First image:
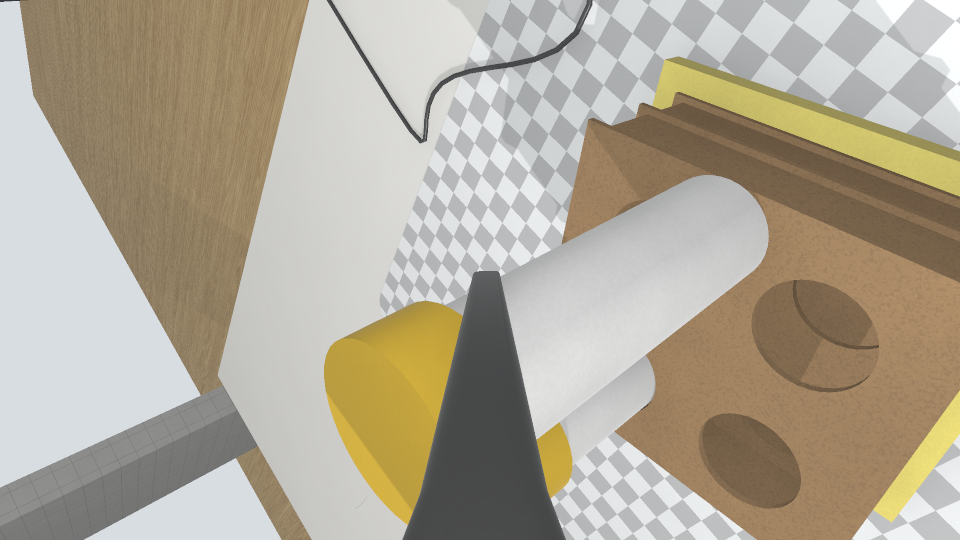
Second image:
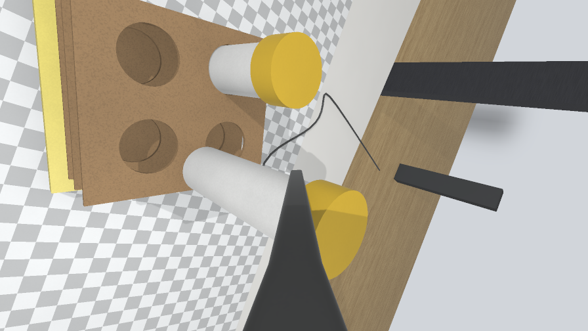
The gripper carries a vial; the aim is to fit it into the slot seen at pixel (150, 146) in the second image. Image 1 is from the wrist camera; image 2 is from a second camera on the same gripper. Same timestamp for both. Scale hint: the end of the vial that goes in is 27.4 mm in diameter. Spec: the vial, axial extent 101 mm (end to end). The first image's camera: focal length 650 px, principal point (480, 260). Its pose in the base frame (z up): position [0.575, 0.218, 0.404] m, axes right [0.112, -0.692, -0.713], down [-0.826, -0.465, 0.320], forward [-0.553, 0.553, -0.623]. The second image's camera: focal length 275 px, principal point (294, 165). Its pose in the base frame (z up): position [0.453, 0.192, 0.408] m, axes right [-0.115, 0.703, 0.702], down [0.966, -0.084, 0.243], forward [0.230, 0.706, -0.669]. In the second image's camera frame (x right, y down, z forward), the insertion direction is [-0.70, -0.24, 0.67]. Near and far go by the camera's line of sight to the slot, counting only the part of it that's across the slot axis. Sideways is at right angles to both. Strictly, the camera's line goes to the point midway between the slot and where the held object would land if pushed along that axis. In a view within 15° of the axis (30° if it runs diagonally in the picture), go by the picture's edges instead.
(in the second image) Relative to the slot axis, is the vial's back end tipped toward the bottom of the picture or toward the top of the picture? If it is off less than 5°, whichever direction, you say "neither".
neither

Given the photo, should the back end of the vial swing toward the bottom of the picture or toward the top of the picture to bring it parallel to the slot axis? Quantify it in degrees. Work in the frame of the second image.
down, 0.9°

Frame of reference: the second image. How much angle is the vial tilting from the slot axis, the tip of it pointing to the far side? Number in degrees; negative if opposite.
1.1

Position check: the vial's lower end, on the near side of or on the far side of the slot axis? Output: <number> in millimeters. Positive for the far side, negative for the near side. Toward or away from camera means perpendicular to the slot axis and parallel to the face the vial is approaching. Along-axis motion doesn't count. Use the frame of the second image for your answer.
33

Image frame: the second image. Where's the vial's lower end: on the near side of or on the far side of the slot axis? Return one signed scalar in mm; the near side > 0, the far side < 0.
-33

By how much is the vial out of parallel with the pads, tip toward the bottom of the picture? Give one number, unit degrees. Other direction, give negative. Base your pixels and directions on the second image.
2.5
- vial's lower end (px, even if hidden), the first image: (714, 228)
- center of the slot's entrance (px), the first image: (811, 336)
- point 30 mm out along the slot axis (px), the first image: (752, 394)
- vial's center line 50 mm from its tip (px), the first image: (591, 306)
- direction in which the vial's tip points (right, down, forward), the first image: [0.71, -0.34, 0.61]
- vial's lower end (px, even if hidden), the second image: (204, 168)
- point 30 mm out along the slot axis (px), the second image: (174, 160)
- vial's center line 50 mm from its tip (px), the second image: (254, 193)
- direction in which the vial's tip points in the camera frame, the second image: [-0.70, -0.22, 0.68]
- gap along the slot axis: 0 mm
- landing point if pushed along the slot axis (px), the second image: (204, 168)
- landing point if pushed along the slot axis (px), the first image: (715, 227)
